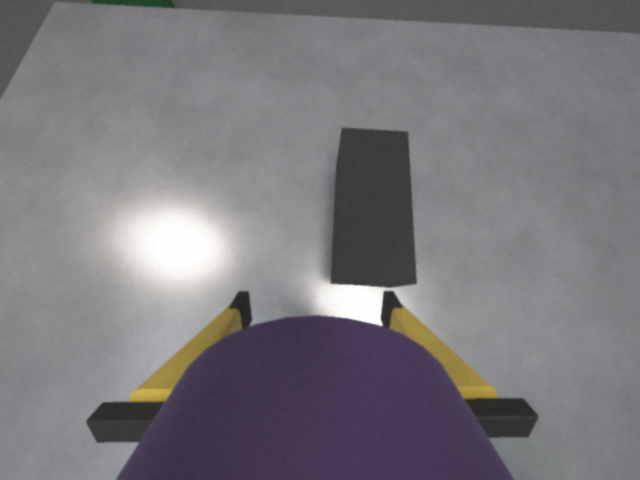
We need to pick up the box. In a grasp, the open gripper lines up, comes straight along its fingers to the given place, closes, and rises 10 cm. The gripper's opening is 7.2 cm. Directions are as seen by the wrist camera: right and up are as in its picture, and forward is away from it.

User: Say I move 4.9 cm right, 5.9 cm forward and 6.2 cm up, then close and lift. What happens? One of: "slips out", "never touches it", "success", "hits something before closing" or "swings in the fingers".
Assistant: success

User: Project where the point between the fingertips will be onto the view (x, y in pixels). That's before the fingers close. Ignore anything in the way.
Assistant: (377, 208)

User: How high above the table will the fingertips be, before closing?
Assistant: 5.5 cm

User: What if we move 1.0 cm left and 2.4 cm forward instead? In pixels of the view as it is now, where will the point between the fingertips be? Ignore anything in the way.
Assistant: (301, 294)

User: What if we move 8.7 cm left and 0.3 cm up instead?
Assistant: (159, 299)

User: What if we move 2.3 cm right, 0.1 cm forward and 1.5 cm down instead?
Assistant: (358, 331)

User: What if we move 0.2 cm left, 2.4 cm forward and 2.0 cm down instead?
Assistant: (313, 324)
